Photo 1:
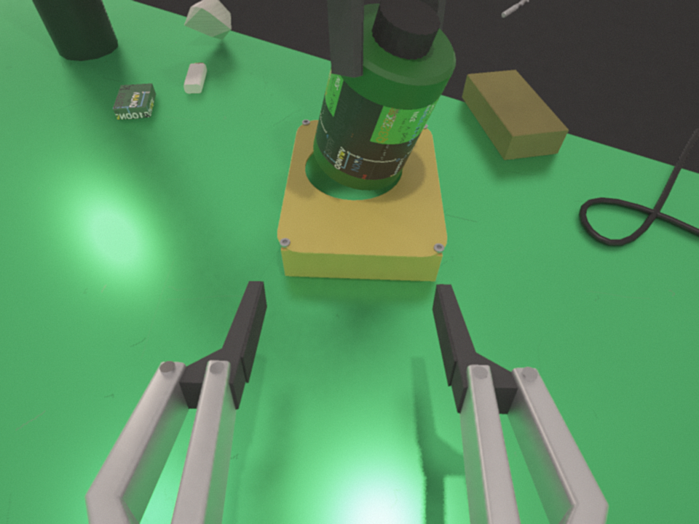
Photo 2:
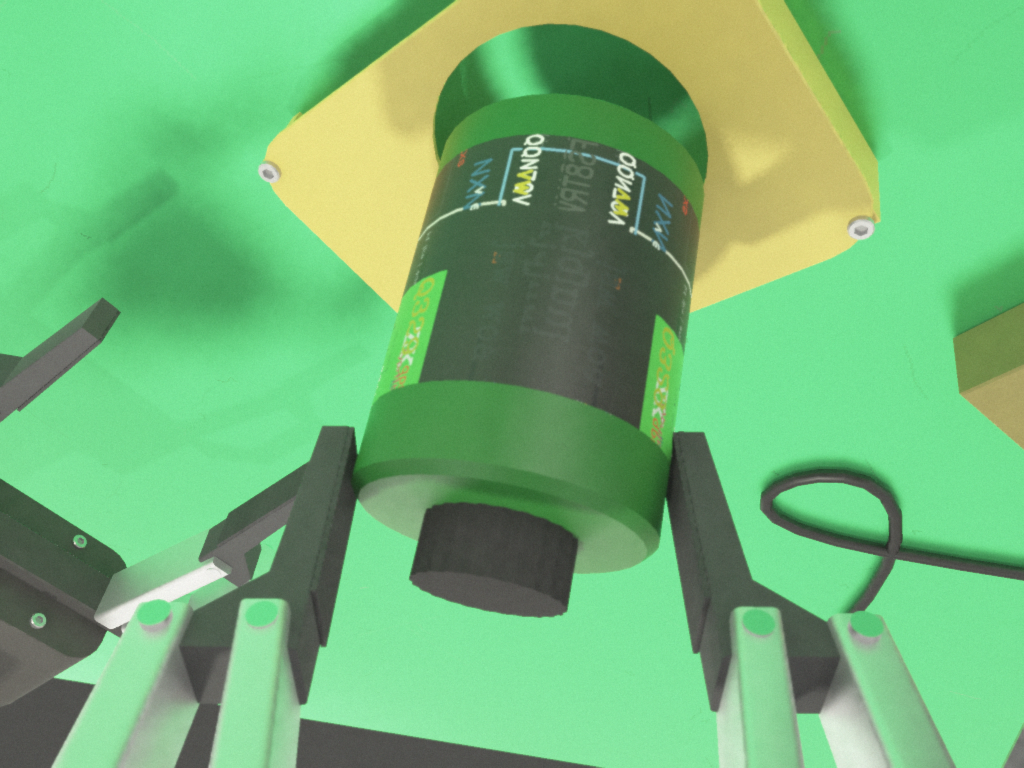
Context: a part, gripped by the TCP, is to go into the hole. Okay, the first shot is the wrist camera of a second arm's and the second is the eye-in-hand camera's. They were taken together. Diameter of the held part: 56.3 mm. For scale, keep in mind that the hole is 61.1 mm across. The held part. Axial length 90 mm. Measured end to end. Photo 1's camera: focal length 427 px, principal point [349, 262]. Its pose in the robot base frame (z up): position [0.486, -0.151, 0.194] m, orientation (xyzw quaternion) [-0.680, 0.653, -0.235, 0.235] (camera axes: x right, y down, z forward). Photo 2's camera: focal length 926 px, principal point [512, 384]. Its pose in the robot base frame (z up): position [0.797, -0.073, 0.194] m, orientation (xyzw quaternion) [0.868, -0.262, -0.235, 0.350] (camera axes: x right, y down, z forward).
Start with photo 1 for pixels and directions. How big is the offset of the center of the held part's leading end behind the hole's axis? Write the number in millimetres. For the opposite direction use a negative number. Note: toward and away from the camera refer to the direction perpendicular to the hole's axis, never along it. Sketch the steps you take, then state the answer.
Photo 1: leading end at [357, 155], hole at [353, 166]
Photo 2: leading end at [572, 181], hole at [566, 157]
Let g be the gap along the axis, d the offset away from photo 1's camera, and s the offset to the right in photo 1
s ≈ 2.3 mm
In photo 1 it looks 6.7 mm out along the axis: 0.78 g + 0.62 d = 6.7
In photo 2 it looks 4.5 mm out along the axis: 0.58 g - 0.65 d + 0.49 s = 4.5
Solving: g = 7.4 mm, d = 1.4 mm
Answer: +1.4
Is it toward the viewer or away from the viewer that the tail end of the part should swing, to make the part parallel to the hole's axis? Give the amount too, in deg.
away, 9°
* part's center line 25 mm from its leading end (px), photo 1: [369, 125]
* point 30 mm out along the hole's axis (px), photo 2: [538, 243]
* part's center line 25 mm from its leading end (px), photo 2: [552, 279]
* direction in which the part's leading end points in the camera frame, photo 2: [0.19, -0.89, 0.42]
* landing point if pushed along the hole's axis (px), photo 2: [578, 161]
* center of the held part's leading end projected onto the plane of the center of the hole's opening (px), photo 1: [357, 165]
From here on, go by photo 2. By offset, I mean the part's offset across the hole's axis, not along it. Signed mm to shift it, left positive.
2.8 mm
